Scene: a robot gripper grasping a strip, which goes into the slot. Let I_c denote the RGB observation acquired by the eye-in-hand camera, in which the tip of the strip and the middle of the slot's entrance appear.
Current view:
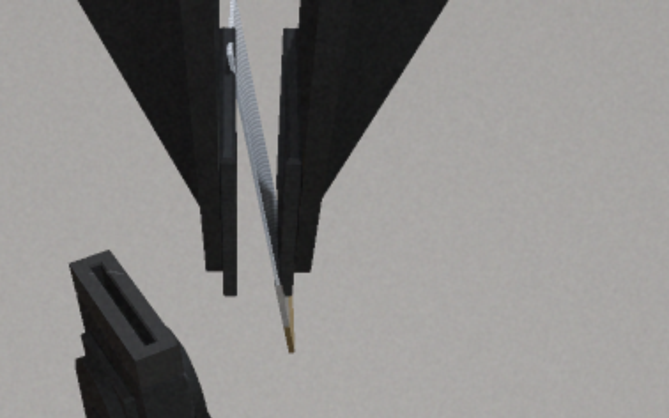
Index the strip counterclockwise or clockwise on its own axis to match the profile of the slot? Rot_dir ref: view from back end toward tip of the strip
Counterclockwise
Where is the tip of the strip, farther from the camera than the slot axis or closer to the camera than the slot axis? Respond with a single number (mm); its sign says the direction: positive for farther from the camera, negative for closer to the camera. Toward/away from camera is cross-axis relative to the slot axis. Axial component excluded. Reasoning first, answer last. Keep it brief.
Tip at [290, 311], slot at [121, 302]
Gap along the axis ≈ 1.7 mm
Pushed straight in, it lands at [291, 321]
Its miss has a component of 41.6 px closer to the camera
Scale that way ≈ 4.51 px/mm
Offset = 41.6 / 4.51 = 9.2 mm
So: -9.2
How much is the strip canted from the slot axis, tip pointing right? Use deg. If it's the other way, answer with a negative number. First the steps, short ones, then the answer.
Tip at [290, 311]
30 mm back along its center line: [245, 92]
If it were straight, that would be at [275, 100]
The difference has a component of 26.6 px left
At about 8.67 px/mm, that's 26.6 / 8.67 = 3.1 mm
Its back end leans asin(3.1 / 30) = 6° that way, so its tip points right
So: 6
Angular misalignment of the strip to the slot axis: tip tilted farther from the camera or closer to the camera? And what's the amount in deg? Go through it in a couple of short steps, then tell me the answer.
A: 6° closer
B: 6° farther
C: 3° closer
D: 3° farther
Tip at [290, 311]
30 mm back along its center line: [245, 92]
If it were straight, that would be at [275, 100]
The difference has a component of 14.4 px farther from the camera
At about 4.35 px/mm, that's 14.4 / 4.35 = 3.3 mm
Its back end leans asin(3.3 / 30) = 6° that way, so its tip points closer to the camera
So: A
